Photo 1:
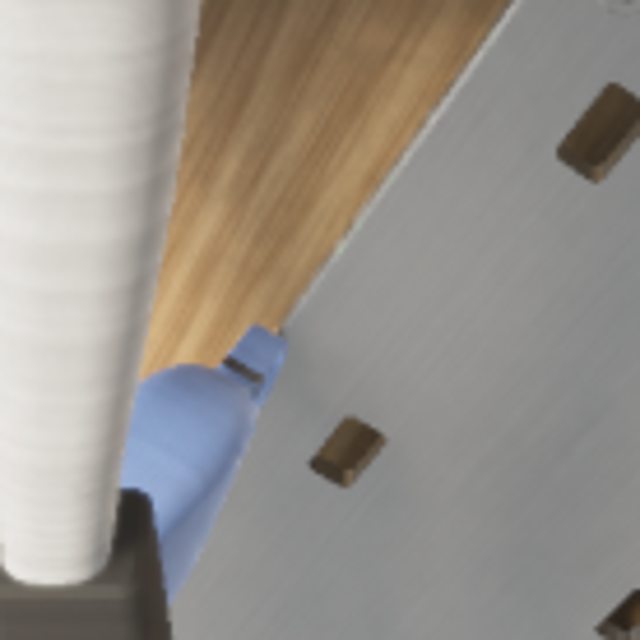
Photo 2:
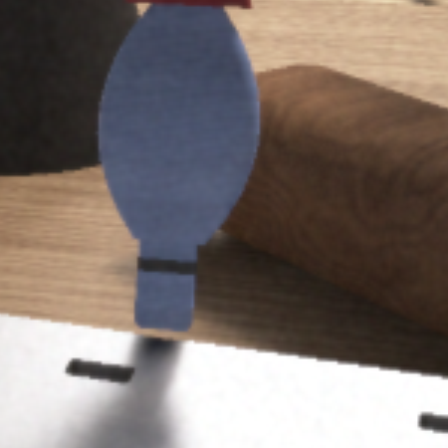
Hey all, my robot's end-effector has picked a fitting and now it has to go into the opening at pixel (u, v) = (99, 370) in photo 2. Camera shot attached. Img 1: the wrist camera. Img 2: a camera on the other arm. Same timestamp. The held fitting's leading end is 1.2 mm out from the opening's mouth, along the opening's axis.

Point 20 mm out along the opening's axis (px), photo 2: (106, 208)
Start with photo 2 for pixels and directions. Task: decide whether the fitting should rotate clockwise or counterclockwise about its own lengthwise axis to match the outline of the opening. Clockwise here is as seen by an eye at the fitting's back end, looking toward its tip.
Clockwise
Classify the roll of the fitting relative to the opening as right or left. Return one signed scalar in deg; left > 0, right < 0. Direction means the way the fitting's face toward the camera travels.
-10
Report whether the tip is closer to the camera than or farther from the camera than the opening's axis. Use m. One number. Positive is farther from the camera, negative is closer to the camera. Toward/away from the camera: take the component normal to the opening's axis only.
0.0105
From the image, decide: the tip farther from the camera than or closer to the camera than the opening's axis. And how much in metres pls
Farther, 0.0105 m
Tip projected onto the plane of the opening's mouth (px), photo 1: (264, 351)
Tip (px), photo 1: (262, 359)
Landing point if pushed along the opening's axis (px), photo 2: (161, 336)
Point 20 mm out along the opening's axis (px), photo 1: (320, 598)
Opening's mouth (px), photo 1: (347, 452)
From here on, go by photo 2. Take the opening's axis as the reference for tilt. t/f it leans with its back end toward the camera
false
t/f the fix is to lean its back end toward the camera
true
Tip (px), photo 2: (162, 327)
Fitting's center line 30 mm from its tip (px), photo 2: (181, 75)
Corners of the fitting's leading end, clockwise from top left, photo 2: (137, 322), (186, 326), (187, 332), (137, 327)
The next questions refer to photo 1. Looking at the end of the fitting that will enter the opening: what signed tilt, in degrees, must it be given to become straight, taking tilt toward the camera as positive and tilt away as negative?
4°
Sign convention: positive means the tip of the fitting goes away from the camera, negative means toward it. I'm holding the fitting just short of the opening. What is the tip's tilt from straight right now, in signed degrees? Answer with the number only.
4
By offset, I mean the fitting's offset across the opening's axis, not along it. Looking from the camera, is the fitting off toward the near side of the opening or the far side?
Near side
